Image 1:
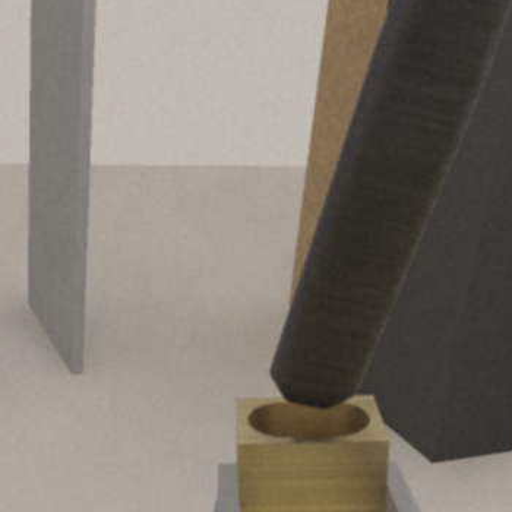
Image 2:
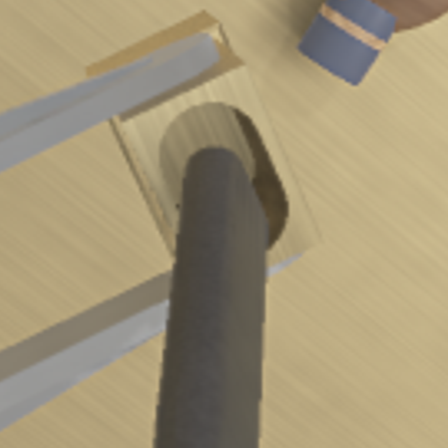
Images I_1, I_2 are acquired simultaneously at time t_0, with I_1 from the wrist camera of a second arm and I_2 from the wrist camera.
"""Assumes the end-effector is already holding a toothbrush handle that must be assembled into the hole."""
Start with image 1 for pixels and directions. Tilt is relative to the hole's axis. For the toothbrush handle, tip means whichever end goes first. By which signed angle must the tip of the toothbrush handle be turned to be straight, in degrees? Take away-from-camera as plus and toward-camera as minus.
-13.7°

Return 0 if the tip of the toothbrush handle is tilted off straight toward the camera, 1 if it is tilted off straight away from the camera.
1

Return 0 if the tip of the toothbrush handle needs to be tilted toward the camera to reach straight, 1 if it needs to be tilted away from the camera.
0

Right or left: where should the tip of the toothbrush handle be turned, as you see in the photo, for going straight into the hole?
right

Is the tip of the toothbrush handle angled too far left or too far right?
Too far left
